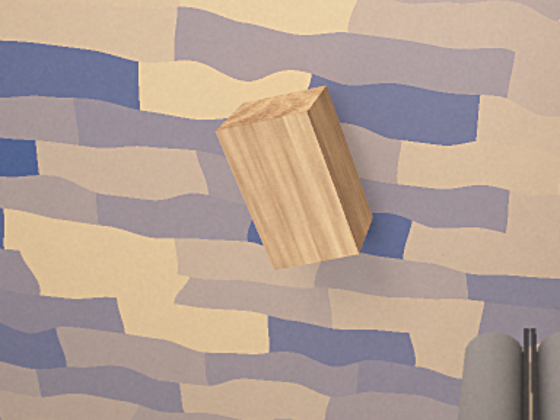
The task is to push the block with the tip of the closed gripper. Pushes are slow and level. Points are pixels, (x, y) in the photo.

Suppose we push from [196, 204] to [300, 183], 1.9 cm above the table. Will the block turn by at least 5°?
No.
